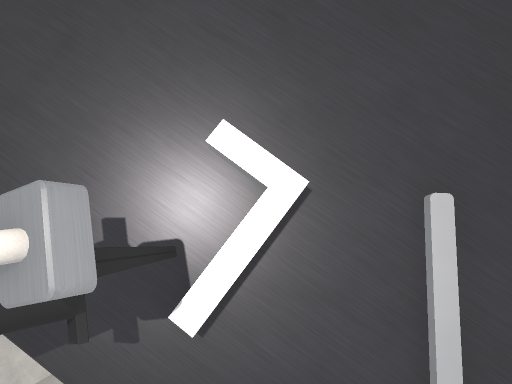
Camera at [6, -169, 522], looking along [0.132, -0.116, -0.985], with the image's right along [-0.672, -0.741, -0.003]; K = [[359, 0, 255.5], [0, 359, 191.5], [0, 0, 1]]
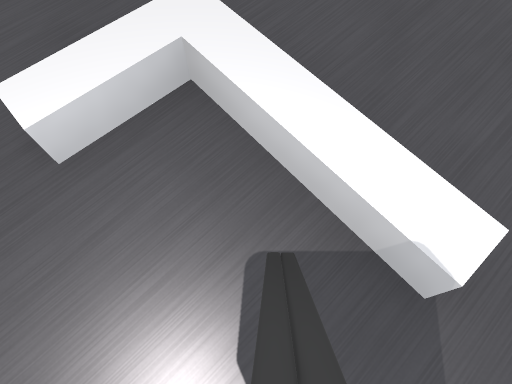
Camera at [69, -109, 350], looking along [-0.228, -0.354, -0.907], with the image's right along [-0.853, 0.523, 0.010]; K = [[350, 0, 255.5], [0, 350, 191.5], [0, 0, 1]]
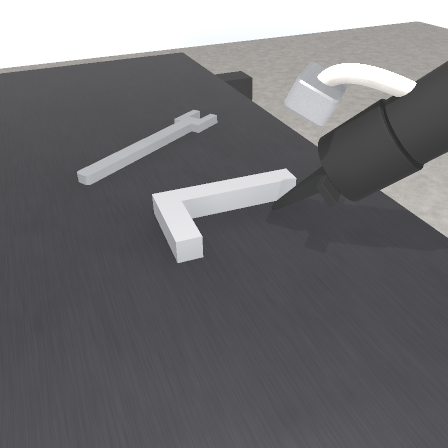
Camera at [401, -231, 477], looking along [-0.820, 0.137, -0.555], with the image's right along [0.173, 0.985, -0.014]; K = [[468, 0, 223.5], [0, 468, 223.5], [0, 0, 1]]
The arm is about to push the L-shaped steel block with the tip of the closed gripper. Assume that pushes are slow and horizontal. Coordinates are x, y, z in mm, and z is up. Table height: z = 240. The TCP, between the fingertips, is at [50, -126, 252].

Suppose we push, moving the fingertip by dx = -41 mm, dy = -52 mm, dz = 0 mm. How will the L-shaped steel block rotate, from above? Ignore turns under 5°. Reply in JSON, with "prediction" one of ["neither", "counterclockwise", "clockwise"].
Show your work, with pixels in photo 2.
The push goes from [280, 257] to [296, 78].
In photo 2, it goes mostly up.
The center of mass is at [234, 107].
The push's line passes right of the center of mass.
Pushing up, right of the center of mass, turns it counterclockwise.
Answer: {"prediction": "counterclockwise"}
